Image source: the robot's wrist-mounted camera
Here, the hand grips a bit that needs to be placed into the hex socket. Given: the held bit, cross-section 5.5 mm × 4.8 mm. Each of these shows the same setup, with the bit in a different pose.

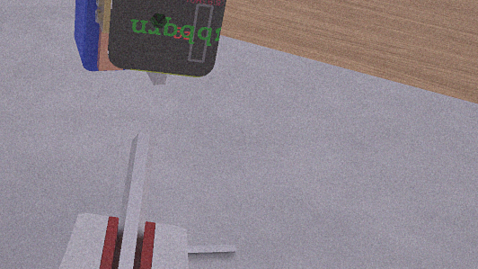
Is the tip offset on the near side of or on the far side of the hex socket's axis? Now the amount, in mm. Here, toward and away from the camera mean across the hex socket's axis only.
near side, 0.1 mm
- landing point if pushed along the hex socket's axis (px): [159, 20]

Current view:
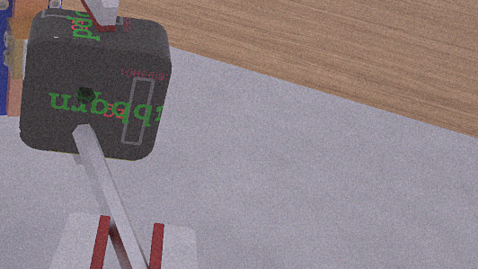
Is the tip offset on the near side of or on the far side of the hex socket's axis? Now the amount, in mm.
far side, 2.1 mm
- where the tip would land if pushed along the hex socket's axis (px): [84, 102]

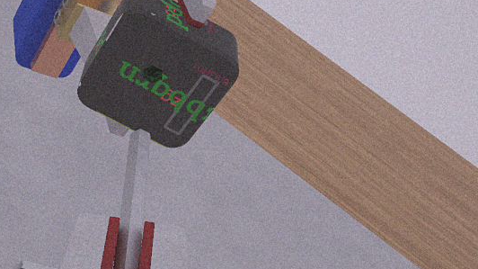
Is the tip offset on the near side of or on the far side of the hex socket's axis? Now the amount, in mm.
far side, 1.7 mm
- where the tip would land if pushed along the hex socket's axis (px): [148, 79]

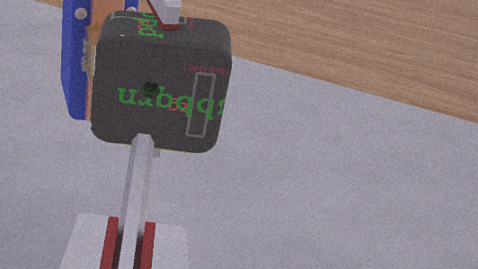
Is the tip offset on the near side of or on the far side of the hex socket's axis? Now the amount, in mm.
0.0 mm
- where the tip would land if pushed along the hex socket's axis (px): [150, 90]

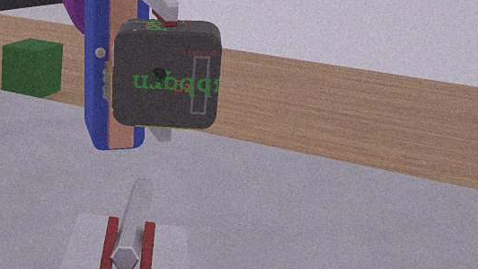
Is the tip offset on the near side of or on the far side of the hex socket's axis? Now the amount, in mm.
far side, 5.3 mm
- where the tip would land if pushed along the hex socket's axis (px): [159, 90]

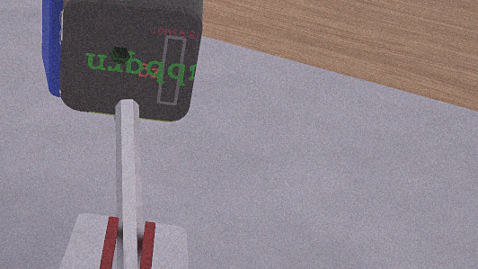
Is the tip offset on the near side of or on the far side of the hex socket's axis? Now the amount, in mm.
near side, 1.9 mm
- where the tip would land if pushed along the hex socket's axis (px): [136, 52]

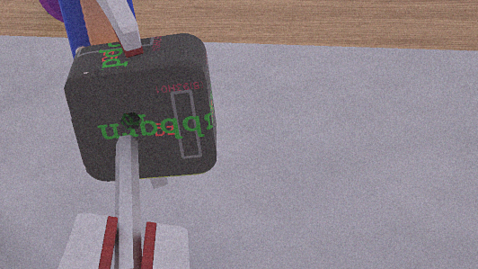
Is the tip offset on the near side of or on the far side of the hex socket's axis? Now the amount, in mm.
near side, 1.3 mm
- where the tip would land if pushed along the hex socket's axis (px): [131, 116]

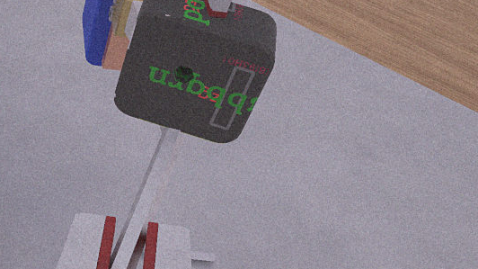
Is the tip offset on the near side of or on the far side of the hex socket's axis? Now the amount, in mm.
far side, 1.9 mm
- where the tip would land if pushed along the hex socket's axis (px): [185, 81]
